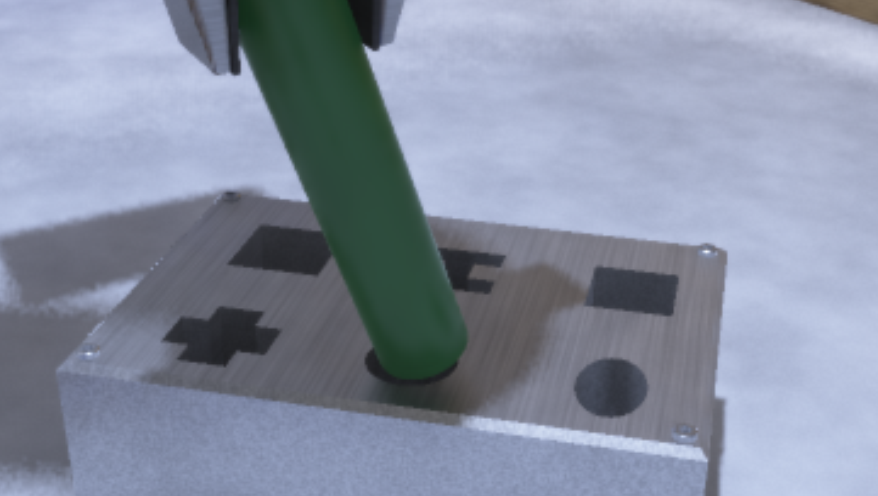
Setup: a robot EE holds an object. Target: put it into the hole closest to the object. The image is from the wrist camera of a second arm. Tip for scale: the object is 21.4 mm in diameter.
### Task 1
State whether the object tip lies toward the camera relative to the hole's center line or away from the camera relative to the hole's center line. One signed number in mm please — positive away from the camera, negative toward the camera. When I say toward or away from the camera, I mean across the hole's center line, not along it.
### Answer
-1

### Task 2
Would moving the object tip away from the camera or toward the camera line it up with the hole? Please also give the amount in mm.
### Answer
away, 1 mm

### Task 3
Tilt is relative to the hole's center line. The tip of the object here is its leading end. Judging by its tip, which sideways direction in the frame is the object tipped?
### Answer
Right

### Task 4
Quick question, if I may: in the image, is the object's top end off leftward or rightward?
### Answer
It is off 16° leftward.

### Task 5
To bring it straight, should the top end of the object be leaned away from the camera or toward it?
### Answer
Lean it 14 degrees away from the camera.
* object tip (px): (423, 344)
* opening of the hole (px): (411, 360)
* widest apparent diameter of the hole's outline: 93 px
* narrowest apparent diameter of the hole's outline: 49 px
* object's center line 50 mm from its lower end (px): (356, 177)
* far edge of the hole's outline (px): (411, 336)
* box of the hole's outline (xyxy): [365, 336, 458, 385]
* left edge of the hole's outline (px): (364, 360)
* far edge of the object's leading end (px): (420, 313)
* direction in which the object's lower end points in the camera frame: [0.24, 0.71, 0.66]
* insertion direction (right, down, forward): [-0.03, 0.88, 0.47]
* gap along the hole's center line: 5 mm
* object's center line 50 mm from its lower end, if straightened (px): (423, 141)
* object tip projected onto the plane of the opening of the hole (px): (423, 363)
